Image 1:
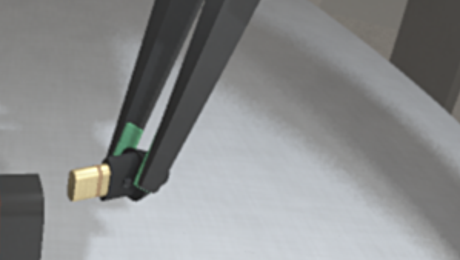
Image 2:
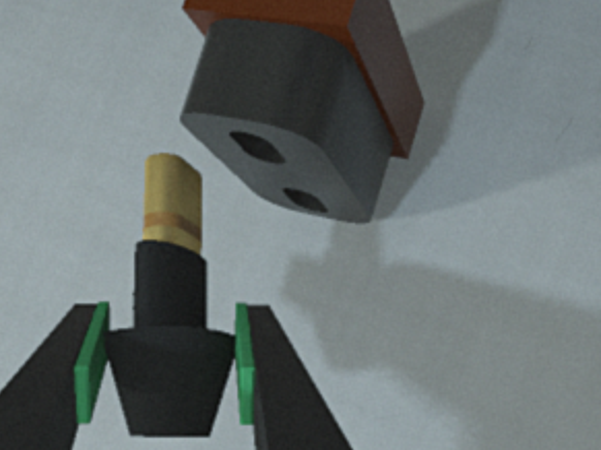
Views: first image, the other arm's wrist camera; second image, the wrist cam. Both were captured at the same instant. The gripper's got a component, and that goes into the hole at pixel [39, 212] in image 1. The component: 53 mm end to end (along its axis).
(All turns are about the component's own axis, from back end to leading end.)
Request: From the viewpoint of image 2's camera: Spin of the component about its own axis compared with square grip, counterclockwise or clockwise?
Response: counterclockwise

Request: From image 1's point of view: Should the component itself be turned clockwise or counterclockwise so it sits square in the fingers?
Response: counterclockwise
